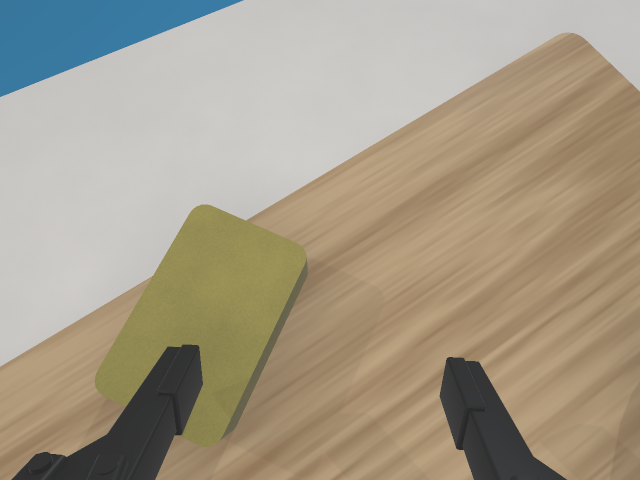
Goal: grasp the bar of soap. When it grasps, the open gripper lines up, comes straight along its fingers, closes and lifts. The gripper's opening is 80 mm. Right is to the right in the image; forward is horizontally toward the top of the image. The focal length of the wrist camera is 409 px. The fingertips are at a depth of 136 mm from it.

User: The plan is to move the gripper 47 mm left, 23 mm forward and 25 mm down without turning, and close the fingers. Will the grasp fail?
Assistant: No.

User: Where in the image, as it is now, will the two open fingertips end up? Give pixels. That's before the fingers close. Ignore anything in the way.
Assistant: [109, 305] and [303, 314]

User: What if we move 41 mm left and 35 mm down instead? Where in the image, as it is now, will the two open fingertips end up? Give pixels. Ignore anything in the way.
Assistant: [127, 365] and [319, 374]

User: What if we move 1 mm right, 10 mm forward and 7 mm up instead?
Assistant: [201, 333] and [450, 345]
